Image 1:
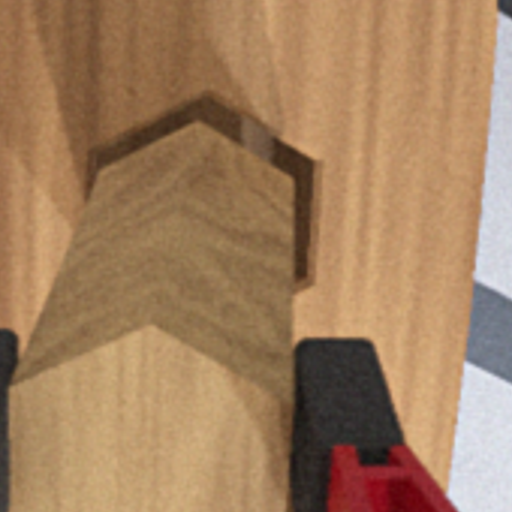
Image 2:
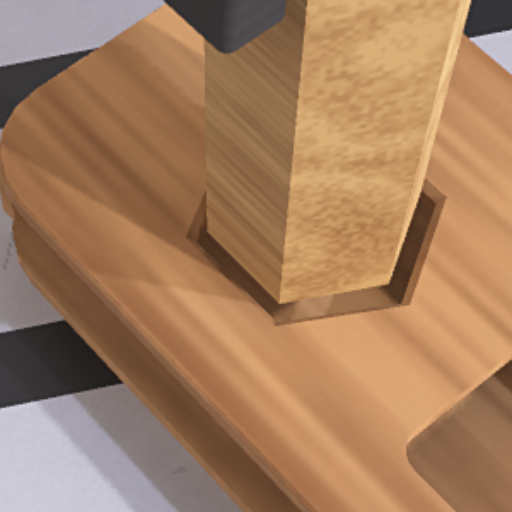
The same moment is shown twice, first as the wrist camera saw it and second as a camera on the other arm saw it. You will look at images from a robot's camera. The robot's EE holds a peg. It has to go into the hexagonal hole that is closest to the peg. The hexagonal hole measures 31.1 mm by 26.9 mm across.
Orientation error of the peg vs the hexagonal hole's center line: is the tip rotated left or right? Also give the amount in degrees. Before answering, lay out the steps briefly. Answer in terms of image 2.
Tip at [313, 212]
30 mm back along its center line: [334, 50]
If it were straight, that would be at [345, 38]
The difference has a component of 9.0 px left
At about 9.86 px/mm, that's 9.0 / 9.86 = 0.9 mm
Its tail end leans asin(0.9 / 30) = 2° that way, so its tip points right
Final answer: right, 2°
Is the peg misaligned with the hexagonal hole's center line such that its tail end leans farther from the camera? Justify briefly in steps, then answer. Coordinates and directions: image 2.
If it were straight, the peg would be seen about 36° from end-on
It's seen about 33° from end-on
Its tail end leans 36 - 33 = 3° closer to the camera, so its tip points farther from the camera
Final answer: no
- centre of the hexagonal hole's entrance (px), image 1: [202, 219]
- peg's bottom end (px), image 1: [195, 225]
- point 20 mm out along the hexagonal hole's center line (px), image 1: [203, 280]
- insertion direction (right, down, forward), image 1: [0.04, -0.22, 0.97]
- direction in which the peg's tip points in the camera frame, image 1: [0.10, -0.23, 0.97]
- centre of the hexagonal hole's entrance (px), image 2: [316, 217]
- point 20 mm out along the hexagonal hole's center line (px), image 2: [336, 111]
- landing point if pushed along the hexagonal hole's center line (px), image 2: [311, 222]
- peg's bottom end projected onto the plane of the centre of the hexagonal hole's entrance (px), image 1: [195, 220]
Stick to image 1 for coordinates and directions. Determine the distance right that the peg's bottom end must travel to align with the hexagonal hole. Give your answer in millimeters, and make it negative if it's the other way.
+1.0
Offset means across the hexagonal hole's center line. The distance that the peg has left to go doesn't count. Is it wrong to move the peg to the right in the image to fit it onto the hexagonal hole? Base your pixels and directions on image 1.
No
